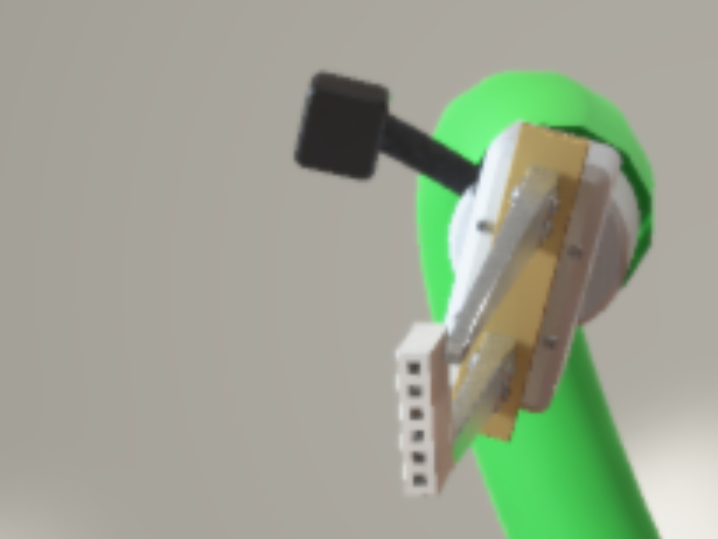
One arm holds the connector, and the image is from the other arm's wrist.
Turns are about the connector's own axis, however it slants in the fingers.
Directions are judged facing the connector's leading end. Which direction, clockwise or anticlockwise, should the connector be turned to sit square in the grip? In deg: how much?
Clockwise, 16°

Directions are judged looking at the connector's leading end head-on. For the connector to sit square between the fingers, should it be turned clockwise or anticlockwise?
Clockwise
